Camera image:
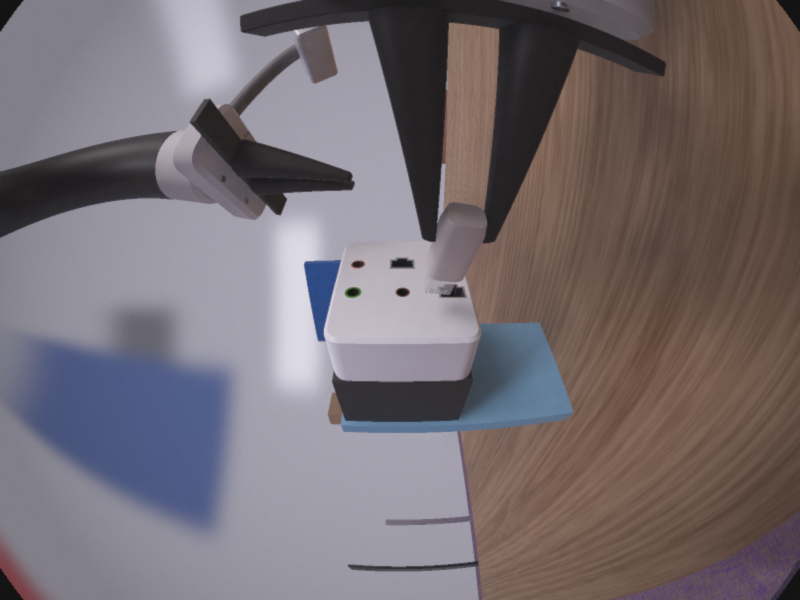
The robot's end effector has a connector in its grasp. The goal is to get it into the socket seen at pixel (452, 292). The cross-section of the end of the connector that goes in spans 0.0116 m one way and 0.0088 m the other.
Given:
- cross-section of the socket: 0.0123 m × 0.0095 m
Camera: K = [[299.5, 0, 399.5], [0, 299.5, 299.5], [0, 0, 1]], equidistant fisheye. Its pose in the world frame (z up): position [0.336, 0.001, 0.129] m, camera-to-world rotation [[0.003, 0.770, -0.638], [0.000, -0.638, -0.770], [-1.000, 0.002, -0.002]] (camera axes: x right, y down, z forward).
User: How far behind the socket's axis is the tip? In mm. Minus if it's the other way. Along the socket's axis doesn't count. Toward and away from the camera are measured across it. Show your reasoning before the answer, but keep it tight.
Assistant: Tip at [436, 288], socket at [452, 292]
Gap along the axis ≈ 13.7 mm
Pushed straight in, it lands at [434, 309]
Its miss has a component of 19.5 px toward the viewer
Scale that way ≈ 1.3 px/mm
Offset = 19.5 / 1.3 = 15.0 mm
=> -15.0
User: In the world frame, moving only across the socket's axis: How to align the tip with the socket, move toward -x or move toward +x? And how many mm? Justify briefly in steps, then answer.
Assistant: Move to the right ≈ 7.7 mm, along [0.19, 0.03, -0.98]
Move away from the viewer ≈ 15.0 mm, along [-0.97, -0.14, -0.20]
x: 7.7 × 0.19 + 15.0 × -0.97 = -13.1 mm
=> 13.1 mm -x
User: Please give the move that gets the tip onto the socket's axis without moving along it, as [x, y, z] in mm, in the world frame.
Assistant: [-13.0, -1.9, -10.5]
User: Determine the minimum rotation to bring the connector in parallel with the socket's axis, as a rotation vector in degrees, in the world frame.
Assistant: [7, 1, 17]
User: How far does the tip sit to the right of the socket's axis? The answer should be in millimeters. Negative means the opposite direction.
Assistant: -7.7
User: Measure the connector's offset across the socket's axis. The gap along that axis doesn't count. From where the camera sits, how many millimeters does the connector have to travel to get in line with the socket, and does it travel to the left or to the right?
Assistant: 7.7 mm, to the right
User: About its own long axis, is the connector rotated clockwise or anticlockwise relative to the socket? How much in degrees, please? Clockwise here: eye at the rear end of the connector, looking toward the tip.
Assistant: 0°
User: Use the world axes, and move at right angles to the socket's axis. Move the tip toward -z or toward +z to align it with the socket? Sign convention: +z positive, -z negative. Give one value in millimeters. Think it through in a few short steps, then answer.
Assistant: Move to the right ≈ 7.7 mm, along [0.19, 0.03, -0.98]
Move away from the viewer ≈ 15.0 mm, along [-0.97, -0.14, -0.20]
z: 7.7 × -0.98 + 15.0 × -0.2 = -10.5 mm
=> -10.5
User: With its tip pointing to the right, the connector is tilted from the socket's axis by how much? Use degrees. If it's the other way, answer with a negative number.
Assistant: -11
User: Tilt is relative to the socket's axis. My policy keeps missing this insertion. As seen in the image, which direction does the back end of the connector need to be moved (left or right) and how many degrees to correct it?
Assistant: Left, 11 degrees
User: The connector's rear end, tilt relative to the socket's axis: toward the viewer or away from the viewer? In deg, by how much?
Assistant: 15° toward
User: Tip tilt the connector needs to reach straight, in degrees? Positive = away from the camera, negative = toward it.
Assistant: -15°
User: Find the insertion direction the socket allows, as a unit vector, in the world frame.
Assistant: [0.14, -0.99, 0.00]
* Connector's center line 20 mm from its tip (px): [448, 261]
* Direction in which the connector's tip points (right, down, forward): [-0.13, 0.51, 0.85]
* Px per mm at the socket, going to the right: 1.9
